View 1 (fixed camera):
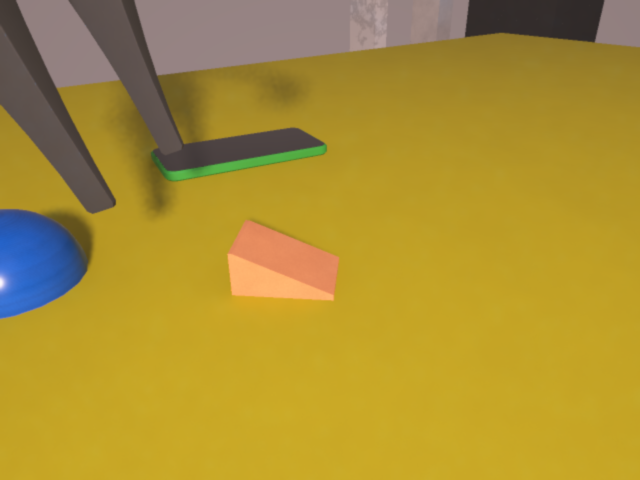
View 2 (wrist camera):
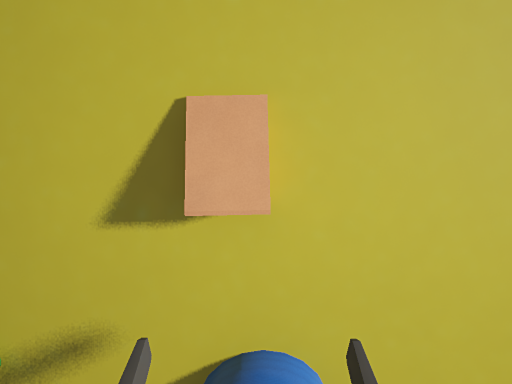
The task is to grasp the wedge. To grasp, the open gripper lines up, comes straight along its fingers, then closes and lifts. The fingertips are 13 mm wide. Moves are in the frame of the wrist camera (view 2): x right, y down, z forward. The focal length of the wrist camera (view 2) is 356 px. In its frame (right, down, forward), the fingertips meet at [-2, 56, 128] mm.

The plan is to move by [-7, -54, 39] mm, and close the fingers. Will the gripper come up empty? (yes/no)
no

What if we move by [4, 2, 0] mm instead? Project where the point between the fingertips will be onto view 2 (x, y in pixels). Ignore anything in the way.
[259, 351]

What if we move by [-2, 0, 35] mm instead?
[245, 313]

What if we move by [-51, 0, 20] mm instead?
[125, 326]
